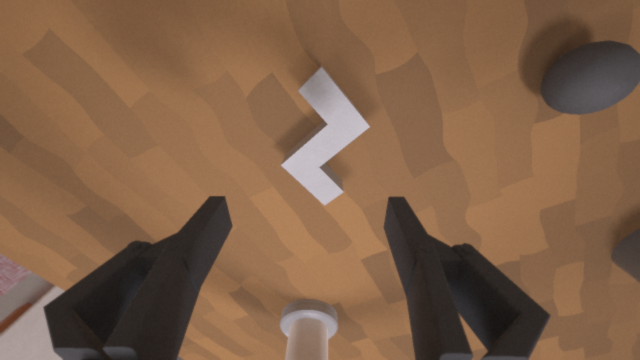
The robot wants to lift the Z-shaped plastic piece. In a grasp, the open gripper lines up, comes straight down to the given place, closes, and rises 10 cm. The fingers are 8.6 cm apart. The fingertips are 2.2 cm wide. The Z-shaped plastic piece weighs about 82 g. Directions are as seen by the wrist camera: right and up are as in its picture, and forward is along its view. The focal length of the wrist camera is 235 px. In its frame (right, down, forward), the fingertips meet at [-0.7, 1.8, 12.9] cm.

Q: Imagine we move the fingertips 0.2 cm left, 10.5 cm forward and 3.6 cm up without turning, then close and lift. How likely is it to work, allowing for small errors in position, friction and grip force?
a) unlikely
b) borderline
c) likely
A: c
